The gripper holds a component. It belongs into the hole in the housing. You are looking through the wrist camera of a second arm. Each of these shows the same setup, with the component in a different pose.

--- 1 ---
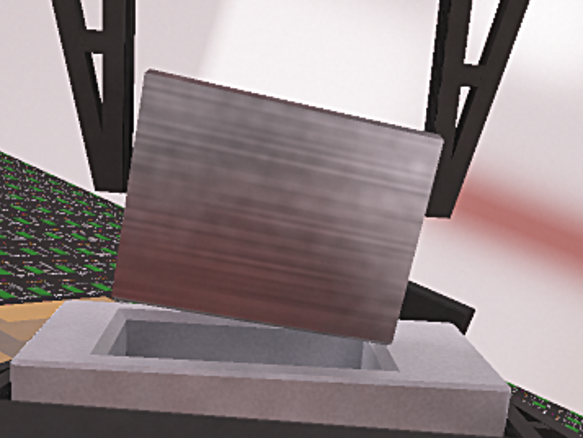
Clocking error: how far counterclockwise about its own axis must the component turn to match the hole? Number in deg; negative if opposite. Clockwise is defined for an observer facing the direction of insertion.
-4.6
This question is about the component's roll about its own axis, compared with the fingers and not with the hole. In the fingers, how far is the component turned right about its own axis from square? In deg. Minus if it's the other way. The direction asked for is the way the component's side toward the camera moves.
6.1
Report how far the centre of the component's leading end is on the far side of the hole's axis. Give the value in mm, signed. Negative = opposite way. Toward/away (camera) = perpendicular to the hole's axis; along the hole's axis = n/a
-8.3
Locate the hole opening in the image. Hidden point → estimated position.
[247, 336]

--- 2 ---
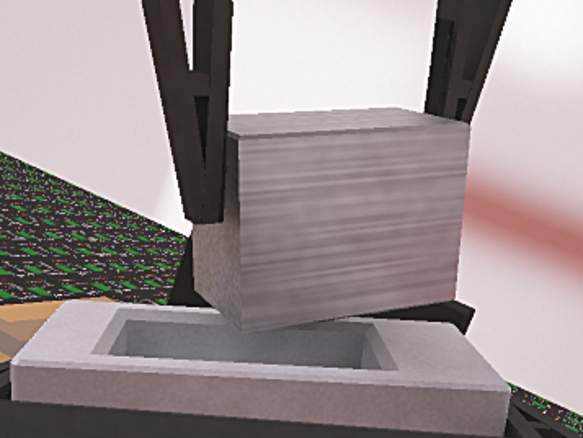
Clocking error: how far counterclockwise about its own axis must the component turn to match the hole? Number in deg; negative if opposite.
-22.4
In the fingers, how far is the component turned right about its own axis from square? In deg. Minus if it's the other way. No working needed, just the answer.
-9.2
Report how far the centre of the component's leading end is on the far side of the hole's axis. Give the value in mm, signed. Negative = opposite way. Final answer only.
14.7
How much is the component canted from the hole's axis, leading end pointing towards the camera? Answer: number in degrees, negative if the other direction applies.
-6.5
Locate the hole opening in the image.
[247, 336]

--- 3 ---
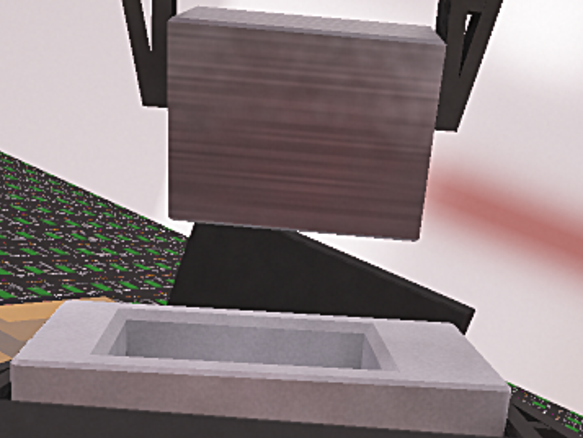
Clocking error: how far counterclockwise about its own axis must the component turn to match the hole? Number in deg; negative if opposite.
6.2
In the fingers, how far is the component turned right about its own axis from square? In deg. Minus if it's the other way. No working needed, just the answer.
-12.1
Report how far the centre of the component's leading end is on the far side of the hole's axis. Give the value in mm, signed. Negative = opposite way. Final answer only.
15.4
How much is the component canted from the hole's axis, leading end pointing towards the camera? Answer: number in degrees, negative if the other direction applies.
-10.0
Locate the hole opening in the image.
[247, 336]

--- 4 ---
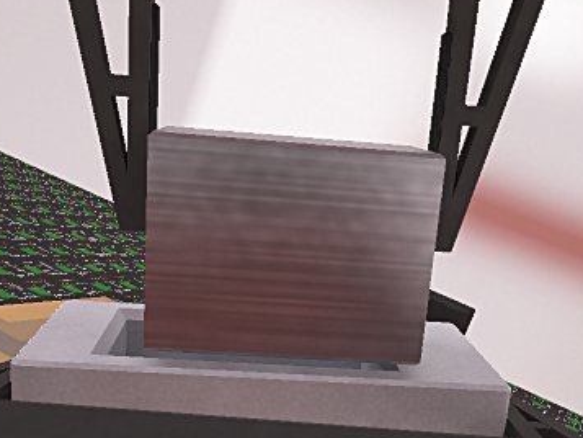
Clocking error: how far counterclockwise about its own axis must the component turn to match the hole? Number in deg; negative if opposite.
-0.2
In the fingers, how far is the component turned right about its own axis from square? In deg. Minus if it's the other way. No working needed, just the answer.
0.0
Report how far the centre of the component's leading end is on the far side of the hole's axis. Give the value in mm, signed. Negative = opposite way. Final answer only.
-6.1
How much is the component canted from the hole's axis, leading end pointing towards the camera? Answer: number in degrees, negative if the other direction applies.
0.0
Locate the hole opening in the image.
[247, 336]

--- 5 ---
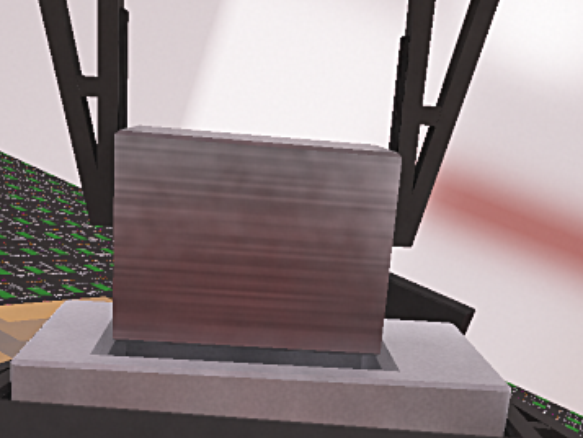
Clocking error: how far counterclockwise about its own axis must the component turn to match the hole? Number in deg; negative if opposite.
0.0
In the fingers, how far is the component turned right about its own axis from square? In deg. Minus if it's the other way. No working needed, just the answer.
0.0
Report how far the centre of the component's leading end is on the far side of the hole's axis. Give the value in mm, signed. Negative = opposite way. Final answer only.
0.0
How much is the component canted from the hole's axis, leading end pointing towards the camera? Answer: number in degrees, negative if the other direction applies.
0.0
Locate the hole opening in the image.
[247, 336]

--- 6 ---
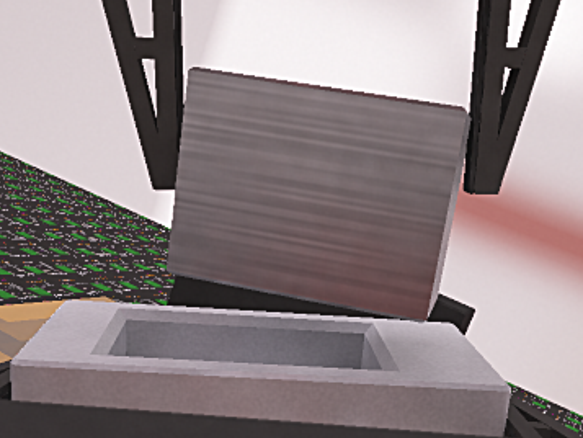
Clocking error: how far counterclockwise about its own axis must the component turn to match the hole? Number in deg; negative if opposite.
17.2
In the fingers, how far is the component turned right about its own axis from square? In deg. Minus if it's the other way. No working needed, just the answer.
-16.9
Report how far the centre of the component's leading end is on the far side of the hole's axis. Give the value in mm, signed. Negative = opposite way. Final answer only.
0.4
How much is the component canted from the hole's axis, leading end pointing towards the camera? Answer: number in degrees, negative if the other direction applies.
2.2
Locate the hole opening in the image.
[247, 336]

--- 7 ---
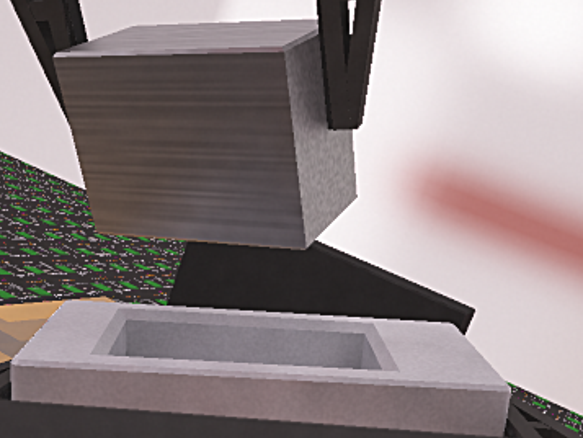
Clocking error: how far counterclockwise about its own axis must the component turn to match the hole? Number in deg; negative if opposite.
27.7
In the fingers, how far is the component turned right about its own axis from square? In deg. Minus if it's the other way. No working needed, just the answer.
-6.8
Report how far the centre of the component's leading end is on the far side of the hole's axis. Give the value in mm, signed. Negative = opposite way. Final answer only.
19.4
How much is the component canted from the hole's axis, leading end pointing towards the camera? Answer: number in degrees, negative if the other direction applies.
-12.9
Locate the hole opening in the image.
[247, 336]

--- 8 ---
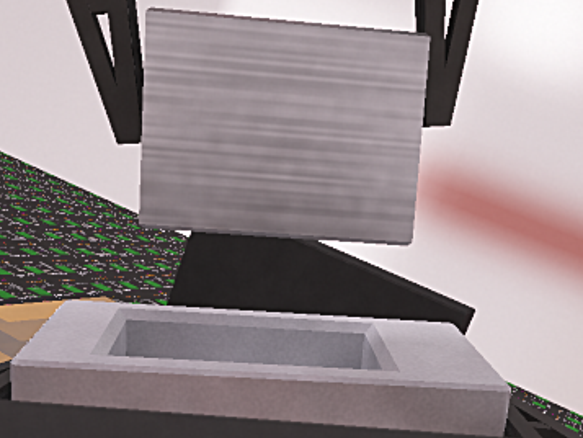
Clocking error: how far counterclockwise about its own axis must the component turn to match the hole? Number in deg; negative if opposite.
0.0
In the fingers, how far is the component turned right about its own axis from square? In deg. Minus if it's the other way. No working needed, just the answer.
1.1
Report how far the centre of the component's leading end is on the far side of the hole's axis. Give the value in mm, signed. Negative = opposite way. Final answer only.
2.0
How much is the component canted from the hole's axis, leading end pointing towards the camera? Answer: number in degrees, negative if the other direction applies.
7.9
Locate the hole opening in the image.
[247, 336]
